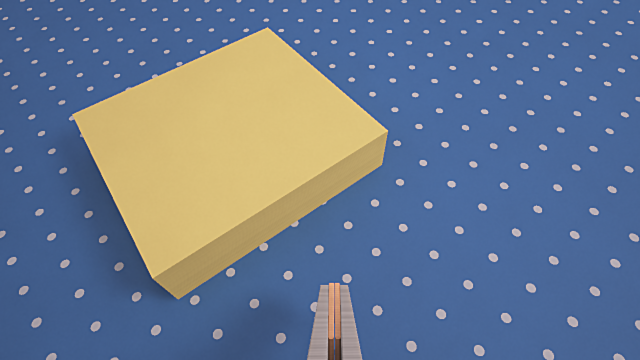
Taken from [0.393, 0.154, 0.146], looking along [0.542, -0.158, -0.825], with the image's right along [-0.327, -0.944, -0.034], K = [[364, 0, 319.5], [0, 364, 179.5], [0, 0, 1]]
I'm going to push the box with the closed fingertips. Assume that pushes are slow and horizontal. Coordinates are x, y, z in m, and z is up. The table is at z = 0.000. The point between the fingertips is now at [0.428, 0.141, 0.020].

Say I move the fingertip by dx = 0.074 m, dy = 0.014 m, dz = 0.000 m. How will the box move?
It slides along with almost no turn.

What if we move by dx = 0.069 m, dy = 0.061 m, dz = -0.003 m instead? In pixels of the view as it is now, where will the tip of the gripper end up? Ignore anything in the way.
[143, 194]

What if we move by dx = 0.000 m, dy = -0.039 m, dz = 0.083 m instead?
[544, 75]
